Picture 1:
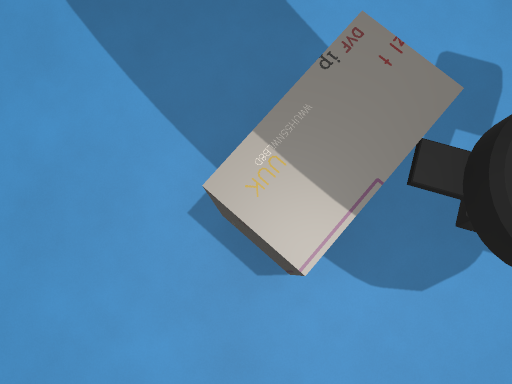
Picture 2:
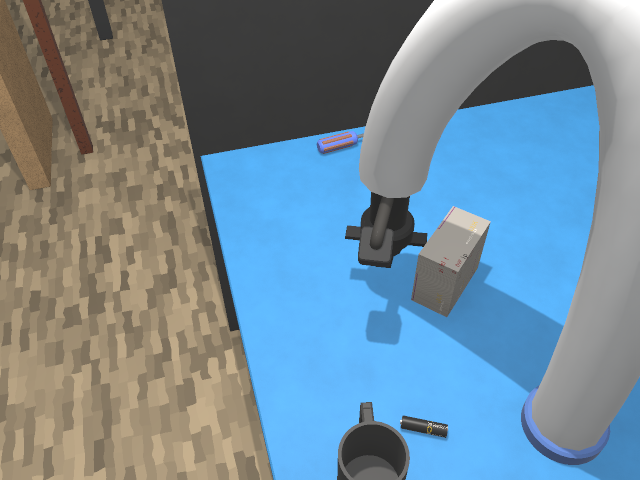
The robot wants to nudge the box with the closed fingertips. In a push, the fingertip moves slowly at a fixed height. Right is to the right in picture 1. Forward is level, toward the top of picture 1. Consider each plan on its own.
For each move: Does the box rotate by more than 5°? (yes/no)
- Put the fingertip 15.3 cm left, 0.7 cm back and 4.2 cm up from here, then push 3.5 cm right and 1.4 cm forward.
no
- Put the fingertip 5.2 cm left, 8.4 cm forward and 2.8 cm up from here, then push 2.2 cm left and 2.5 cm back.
yes
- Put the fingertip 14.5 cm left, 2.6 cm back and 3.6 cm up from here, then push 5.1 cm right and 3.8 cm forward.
no
